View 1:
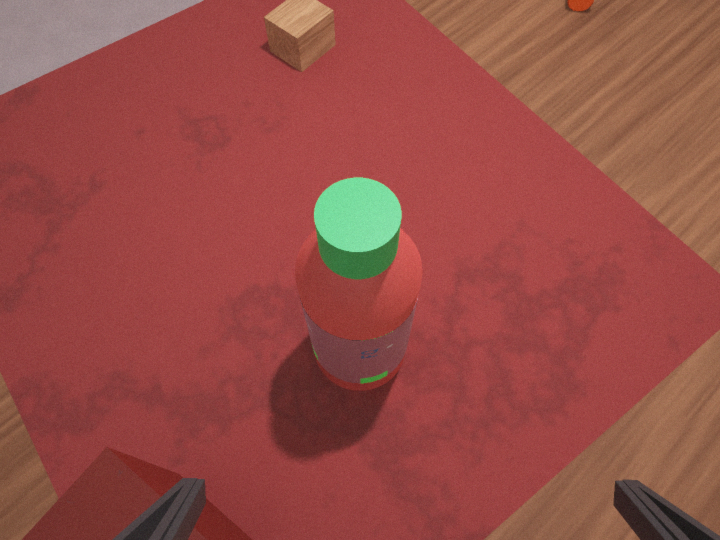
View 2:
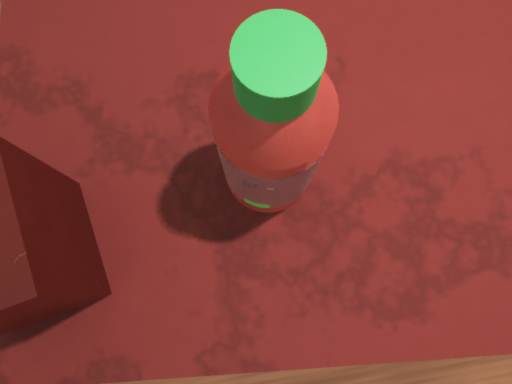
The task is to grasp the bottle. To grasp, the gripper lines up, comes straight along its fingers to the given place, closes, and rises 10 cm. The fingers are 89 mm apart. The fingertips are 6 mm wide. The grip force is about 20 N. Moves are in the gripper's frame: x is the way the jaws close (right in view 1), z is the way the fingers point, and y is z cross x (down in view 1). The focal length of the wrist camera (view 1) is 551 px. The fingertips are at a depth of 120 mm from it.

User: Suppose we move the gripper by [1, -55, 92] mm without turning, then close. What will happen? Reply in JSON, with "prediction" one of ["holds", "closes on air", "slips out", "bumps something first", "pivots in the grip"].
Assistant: {"prediction": "holds"}
